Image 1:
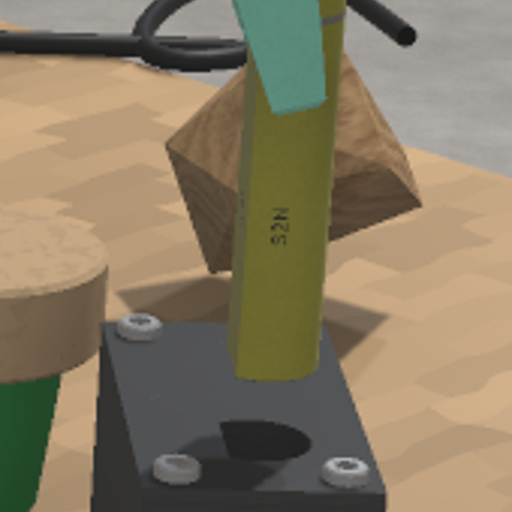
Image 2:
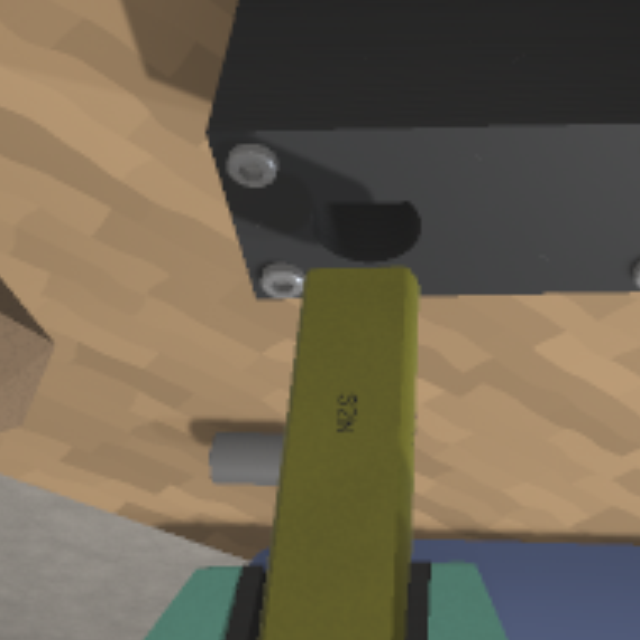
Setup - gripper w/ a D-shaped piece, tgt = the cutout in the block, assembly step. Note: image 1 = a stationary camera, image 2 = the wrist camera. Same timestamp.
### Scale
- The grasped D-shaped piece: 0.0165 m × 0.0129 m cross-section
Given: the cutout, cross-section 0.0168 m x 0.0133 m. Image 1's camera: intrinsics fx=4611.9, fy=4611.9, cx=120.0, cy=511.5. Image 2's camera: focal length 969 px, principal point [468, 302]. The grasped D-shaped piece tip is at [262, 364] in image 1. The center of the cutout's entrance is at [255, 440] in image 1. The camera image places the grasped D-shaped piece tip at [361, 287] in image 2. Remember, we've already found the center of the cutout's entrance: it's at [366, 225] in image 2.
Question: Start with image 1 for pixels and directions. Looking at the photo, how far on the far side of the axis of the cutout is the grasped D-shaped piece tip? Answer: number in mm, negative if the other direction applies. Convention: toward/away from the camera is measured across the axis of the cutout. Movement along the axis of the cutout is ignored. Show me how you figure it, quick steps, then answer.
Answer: Image 1: tip at [262, 364], cutout at [255, 440]
Image 2: tip at [361, 287], cutout at [366, 225]
Let g be the gap along the axis, d the offset away from image 1's camera, and s the offset to the right in image 1
s ≈ 0.1 mm
In image 1 it looks 11.3 mm out along the axis: 0.93 g + 0.36 d = 11.3
In image 2 it looks 0.1 mm across the axis (right is positive): 1.0 d + 0.02 s = 0.1
Solving: g = 12.1 mm, d = 0.1 mm
Final answer: 0.1

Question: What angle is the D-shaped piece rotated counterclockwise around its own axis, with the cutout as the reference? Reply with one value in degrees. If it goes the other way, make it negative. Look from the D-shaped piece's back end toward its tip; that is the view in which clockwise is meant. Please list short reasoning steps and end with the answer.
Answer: Across its tip, its midline runs from [222, 363] to [302, 365]
Matched to the cutout, that would run from [222, 363] to [302, 365]
So it's rolled about 0°
Final answer: 0

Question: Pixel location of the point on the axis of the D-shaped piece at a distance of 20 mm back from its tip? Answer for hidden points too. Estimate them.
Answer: [271, 236]

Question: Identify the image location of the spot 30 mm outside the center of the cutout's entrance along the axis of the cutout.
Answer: [270, 250]

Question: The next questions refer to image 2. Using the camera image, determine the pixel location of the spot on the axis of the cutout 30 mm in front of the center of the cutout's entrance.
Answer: [352, 390]

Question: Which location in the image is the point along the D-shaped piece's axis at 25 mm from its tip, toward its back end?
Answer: [350, 437]

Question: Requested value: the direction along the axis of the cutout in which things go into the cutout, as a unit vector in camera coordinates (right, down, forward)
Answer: [-0.01, -0.77, 0.63]

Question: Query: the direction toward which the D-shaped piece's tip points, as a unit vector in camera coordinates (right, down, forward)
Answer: [-0.01, -0.77, 0.63]

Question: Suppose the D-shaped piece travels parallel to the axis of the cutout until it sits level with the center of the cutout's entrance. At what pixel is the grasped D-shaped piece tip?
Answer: [366, 226]

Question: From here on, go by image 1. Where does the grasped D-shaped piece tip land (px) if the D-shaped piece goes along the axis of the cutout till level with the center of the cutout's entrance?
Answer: [256, 440]
